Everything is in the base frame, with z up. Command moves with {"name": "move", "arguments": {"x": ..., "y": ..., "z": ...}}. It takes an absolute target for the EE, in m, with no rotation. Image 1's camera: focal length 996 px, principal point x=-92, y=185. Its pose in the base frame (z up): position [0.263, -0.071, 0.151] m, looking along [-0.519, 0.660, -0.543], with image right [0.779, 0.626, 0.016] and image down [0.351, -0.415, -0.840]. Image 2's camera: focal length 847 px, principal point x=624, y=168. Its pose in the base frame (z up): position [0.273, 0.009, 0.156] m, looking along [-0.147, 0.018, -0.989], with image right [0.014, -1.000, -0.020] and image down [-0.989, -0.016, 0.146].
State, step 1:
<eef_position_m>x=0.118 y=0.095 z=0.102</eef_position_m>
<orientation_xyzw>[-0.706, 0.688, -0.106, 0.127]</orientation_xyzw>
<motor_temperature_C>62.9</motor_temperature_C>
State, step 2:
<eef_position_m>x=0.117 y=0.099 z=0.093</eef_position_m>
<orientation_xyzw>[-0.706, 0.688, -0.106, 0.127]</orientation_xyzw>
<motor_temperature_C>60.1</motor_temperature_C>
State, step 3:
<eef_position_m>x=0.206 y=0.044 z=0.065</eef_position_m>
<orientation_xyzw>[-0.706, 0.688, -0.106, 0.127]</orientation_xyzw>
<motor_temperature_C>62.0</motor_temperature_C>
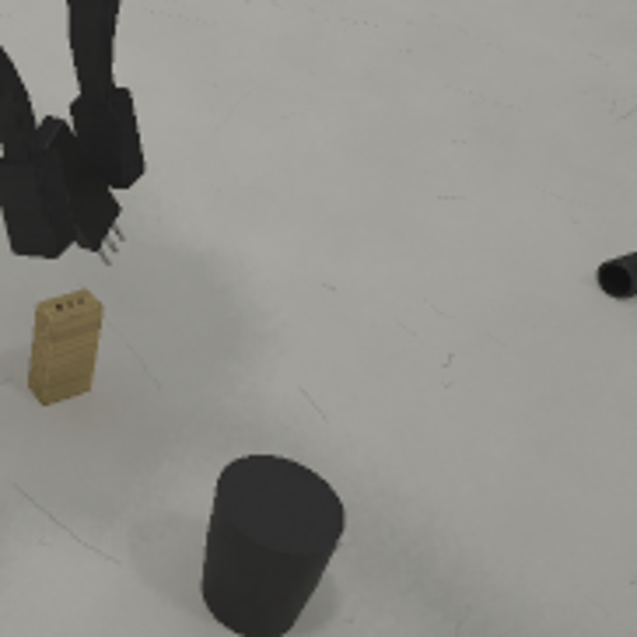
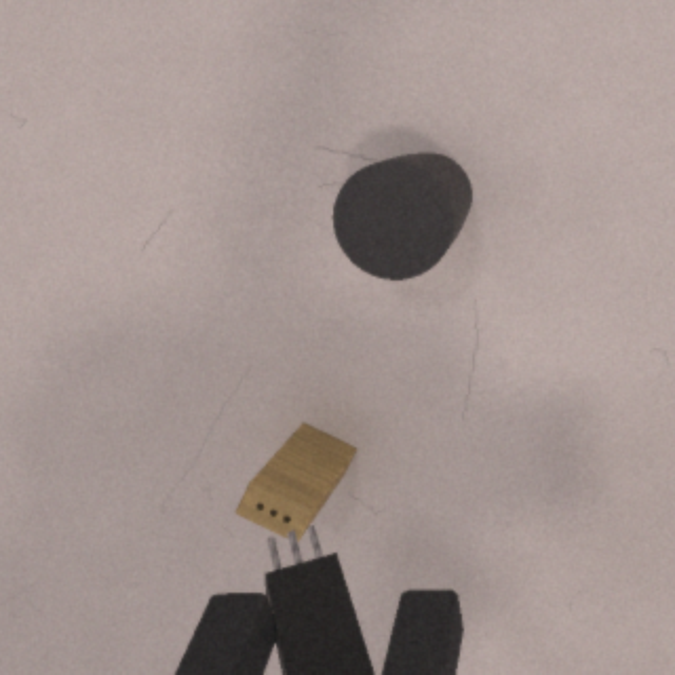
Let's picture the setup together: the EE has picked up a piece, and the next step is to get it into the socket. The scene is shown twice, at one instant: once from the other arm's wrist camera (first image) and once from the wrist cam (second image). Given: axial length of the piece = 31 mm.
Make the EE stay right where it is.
{"name": "move", "arguments": {"x": 0.206, "y": 0.044, "z": 0.065}}
